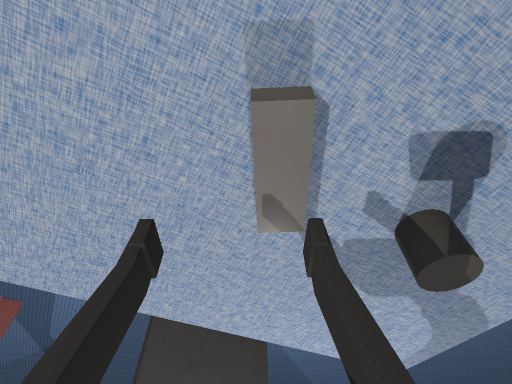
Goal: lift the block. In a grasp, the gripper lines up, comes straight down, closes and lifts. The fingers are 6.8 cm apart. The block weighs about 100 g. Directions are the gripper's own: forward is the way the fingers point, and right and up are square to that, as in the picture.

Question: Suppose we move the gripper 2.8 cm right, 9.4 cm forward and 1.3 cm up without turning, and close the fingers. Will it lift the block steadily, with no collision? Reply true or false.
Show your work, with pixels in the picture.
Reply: Open fingertips: (229, 119) and (329, 119)
Their height above the table: 1.5 cm
Way in: clear.
The fingers overlap it by 0.7 cm from their tips.
Width at the pads: 4.2 cm
Once gripped, the pads press on it head-on.
Weight: about 100 g
Center of mass: (280, 168), 4.3 cm horizontally from the middle of where it's gripped
The pads can hold that.
Answer: true
